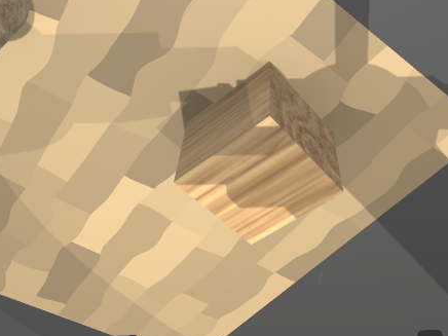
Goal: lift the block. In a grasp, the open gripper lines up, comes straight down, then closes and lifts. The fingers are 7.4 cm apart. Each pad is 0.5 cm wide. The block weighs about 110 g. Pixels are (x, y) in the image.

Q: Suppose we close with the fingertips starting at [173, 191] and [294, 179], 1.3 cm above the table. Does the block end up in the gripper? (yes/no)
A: no
